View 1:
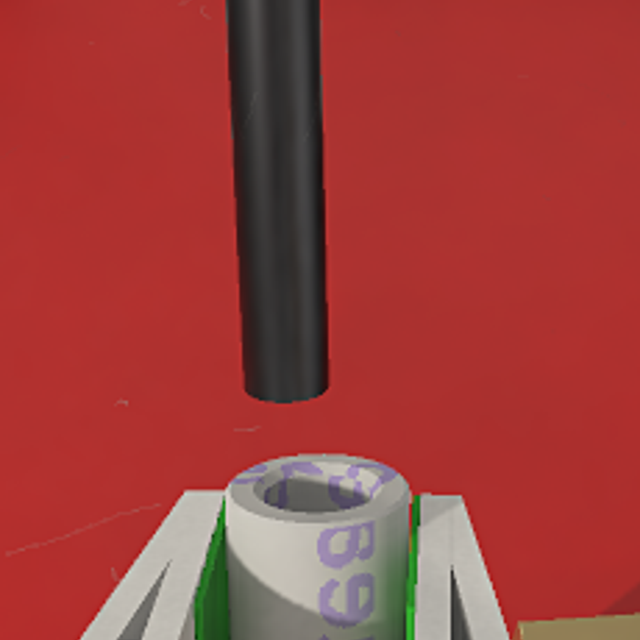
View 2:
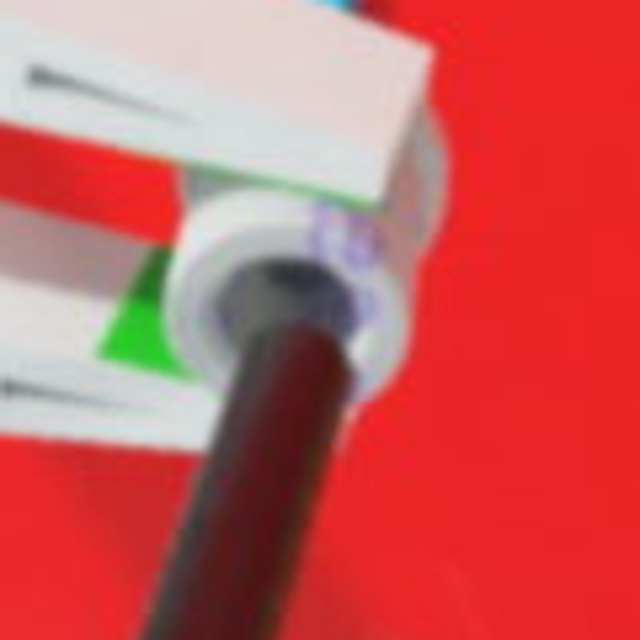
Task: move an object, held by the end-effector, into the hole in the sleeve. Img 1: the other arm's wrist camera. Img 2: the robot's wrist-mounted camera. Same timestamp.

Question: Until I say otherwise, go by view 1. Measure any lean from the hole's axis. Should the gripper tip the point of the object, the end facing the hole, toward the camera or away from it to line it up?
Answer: Toward the camera

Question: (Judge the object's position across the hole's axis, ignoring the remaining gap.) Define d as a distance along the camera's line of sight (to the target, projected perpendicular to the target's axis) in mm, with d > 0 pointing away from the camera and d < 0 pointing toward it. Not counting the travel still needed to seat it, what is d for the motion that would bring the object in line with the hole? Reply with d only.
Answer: -2

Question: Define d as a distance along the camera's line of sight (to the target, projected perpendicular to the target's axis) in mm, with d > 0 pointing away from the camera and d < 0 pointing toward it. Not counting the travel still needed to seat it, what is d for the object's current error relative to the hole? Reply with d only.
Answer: 2

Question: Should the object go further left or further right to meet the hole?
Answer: right

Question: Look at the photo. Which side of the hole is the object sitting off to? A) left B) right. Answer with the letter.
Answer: A

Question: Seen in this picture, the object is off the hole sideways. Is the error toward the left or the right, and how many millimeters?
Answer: Toward the left, 3 mm
